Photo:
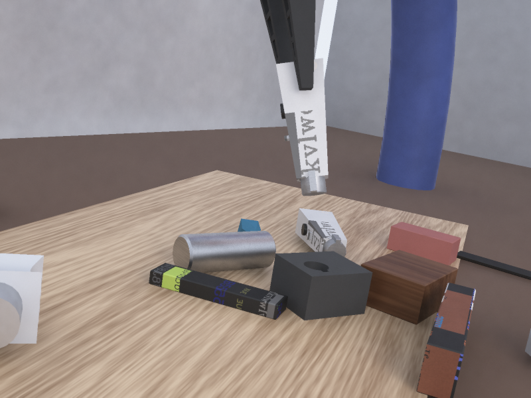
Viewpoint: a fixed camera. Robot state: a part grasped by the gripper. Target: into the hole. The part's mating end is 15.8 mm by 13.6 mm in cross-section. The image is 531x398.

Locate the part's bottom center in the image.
x=314, y=194
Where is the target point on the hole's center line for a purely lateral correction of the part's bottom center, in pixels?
x=327, y=200
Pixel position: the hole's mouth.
x=316, y=265
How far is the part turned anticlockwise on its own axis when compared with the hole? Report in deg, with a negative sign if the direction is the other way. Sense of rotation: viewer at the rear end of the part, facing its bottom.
-38
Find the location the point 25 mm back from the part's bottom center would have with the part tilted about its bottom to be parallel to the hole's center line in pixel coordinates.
x=322, y=149
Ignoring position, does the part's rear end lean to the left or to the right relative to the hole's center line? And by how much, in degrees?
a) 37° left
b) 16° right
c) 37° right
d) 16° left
d
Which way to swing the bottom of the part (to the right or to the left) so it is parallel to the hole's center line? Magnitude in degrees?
16° left
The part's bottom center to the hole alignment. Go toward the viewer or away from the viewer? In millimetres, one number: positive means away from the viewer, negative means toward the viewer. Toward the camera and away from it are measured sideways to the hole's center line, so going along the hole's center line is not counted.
-11.1
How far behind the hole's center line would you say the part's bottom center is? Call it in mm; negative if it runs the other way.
11.1
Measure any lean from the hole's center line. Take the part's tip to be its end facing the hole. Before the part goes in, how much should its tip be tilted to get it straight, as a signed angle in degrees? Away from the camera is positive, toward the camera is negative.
+19°
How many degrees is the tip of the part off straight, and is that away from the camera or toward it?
19°, toward the camera
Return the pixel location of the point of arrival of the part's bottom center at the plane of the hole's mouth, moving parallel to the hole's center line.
x=303, y=257
